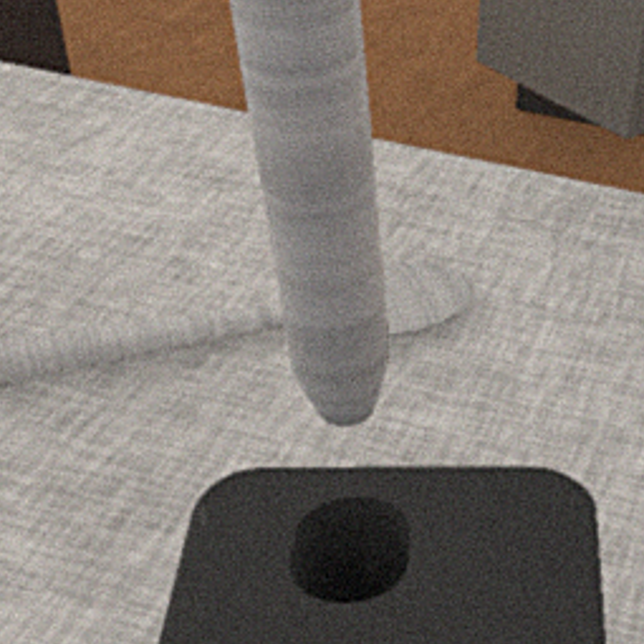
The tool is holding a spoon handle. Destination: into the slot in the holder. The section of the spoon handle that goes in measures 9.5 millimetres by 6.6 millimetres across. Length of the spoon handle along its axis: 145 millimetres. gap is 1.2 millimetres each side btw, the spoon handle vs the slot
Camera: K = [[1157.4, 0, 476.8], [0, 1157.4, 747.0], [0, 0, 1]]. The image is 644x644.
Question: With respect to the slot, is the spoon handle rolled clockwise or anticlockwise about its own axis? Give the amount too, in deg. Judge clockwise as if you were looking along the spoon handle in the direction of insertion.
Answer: anticlockwise, 1°
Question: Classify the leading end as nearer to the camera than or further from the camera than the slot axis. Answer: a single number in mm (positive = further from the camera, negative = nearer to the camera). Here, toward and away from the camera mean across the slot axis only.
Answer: 5
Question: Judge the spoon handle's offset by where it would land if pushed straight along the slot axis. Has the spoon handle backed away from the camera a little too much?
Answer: Yes
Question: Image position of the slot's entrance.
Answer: (350, 547)
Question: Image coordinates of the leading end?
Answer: (347, 402)
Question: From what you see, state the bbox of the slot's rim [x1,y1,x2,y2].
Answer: [289, 497, 410, 603]
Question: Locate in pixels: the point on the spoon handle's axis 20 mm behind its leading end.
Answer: (310, 112)
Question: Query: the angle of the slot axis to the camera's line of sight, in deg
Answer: 48°
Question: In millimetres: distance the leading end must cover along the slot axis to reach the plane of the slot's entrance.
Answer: 9 mm
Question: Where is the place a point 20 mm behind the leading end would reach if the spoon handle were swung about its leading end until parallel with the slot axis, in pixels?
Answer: (310, 112)
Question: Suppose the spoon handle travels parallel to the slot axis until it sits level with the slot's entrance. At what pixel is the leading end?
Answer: (360, 502)
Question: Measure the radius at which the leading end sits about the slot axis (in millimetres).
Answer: 5 mm
